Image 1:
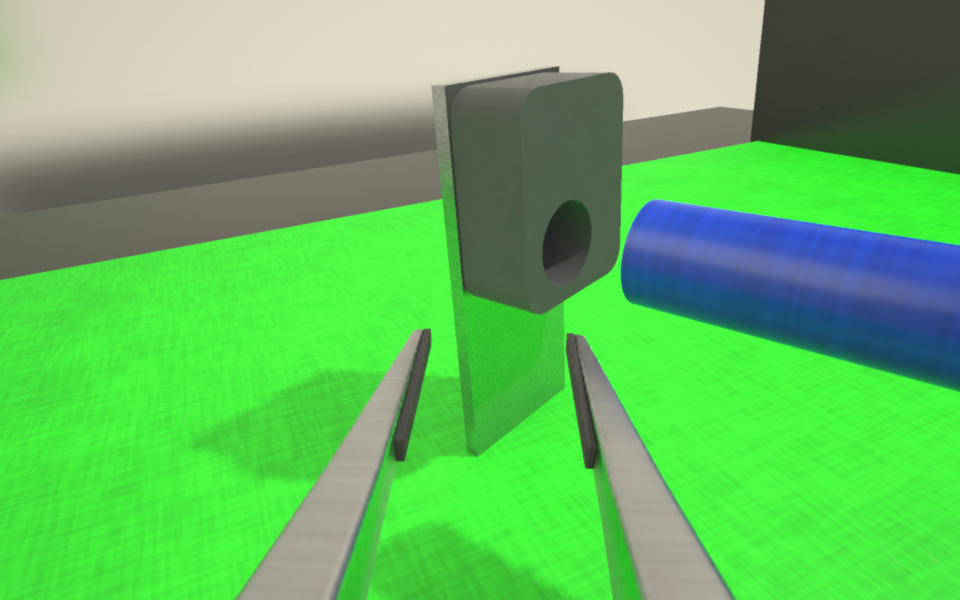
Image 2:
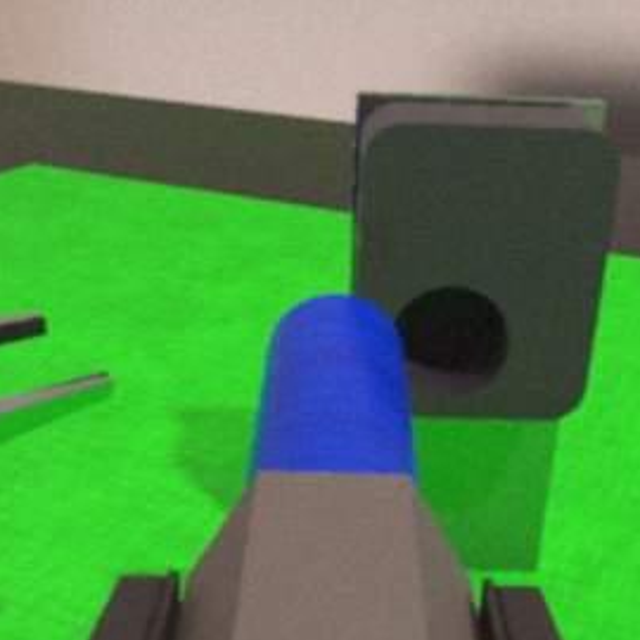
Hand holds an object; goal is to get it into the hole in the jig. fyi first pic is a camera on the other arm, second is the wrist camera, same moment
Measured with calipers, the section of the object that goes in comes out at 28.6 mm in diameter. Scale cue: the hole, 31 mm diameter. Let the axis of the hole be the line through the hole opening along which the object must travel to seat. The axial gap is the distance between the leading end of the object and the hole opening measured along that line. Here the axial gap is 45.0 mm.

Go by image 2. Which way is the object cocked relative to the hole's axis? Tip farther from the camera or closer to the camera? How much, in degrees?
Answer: closer, 1°
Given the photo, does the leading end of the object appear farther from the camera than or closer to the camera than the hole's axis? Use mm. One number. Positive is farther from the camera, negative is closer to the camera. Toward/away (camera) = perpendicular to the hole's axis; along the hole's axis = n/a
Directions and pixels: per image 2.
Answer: -18.7
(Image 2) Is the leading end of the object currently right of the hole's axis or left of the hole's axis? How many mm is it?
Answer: left, 26.6 mm
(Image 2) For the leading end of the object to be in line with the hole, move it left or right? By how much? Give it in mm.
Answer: right, 26.6 mm
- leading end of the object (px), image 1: (647, 252)
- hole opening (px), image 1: (568, 243)
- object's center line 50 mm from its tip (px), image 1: (857, 296)
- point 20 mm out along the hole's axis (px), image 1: (618, 253)
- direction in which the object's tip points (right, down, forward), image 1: [-0.76, -0.24, 0.61]
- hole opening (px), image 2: (449, 344)
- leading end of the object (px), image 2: (335, 358)
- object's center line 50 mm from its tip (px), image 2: (332, 482)
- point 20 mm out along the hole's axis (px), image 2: (456, 376)
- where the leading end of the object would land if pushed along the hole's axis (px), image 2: (337, 287)
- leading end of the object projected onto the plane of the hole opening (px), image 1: (515, 227)
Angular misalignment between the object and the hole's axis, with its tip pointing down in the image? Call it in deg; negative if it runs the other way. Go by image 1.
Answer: -1
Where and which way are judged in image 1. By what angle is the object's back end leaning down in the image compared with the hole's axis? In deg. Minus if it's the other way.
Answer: 1
